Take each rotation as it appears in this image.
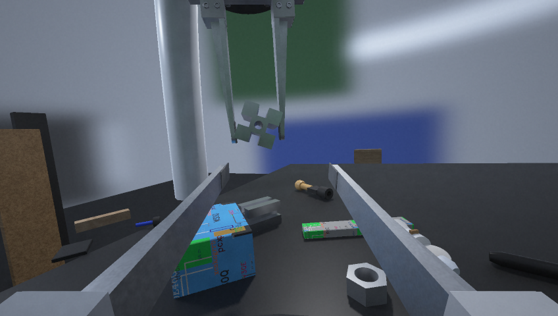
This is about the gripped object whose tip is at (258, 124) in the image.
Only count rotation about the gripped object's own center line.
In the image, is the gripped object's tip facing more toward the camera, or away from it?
Toward
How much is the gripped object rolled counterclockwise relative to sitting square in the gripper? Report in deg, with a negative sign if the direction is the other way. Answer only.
-22
